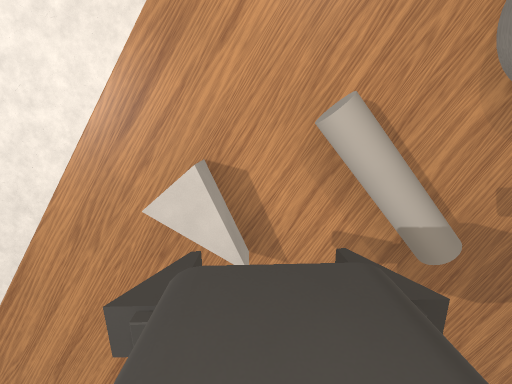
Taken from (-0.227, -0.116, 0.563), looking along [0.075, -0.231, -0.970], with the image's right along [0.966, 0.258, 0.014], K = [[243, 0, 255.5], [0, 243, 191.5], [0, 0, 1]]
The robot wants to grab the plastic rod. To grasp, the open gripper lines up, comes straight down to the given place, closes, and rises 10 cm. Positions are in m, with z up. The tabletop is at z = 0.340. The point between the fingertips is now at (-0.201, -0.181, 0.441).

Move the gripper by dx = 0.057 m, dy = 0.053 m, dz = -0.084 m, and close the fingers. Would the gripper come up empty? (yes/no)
yes
